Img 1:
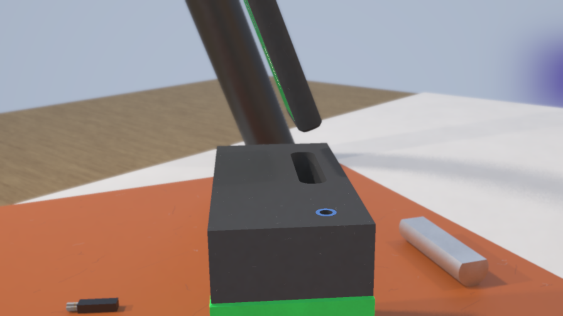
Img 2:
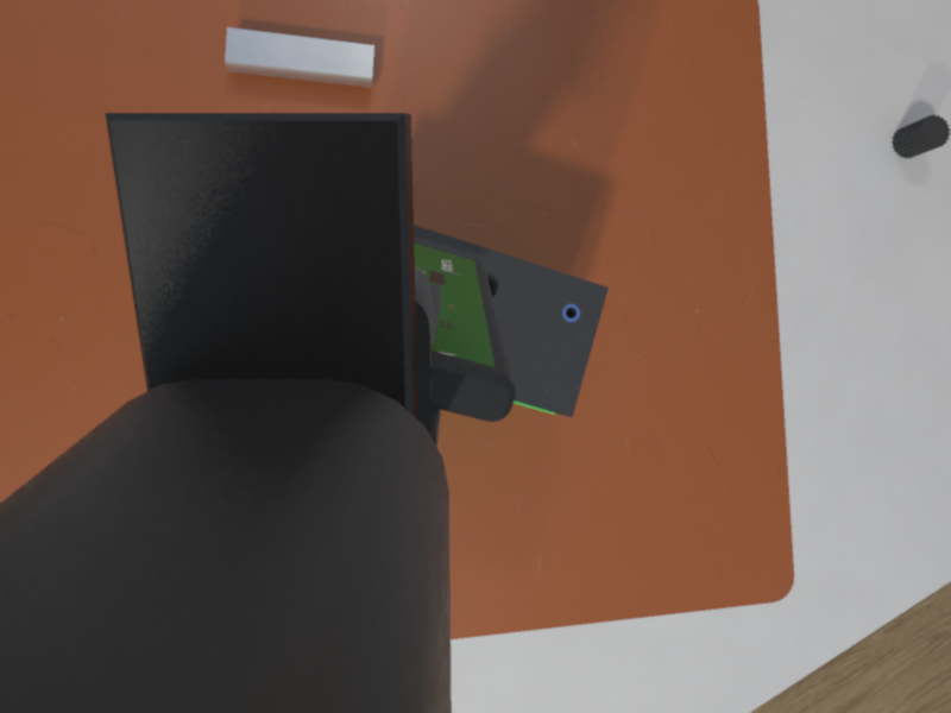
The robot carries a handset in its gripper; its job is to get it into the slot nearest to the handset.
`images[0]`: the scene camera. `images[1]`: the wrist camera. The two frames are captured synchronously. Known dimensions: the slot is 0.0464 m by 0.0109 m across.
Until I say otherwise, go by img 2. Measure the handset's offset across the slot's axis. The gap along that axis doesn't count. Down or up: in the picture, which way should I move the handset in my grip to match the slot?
down
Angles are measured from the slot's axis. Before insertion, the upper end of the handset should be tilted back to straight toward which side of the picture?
Right
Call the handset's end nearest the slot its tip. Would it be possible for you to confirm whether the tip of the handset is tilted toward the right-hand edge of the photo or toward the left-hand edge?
It is tilted toward the right-hand edge.
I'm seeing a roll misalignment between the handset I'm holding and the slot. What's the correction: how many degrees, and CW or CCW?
2° CW
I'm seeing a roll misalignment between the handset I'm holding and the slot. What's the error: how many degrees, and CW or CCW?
2° CCW
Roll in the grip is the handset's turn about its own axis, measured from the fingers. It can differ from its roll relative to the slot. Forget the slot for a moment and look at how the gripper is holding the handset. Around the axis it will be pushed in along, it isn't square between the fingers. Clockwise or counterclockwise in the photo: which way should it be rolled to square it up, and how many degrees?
counterclockwise, 16 degrees
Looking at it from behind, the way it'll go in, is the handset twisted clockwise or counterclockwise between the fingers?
clockwise
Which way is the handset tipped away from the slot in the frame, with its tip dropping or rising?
rising
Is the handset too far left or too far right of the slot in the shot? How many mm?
Left, 8 mm
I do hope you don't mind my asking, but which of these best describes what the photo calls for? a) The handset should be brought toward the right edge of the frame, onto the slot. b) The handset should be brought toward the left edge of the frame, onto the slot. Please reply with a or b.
a
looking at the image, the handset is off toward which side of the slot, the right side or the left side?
the left side
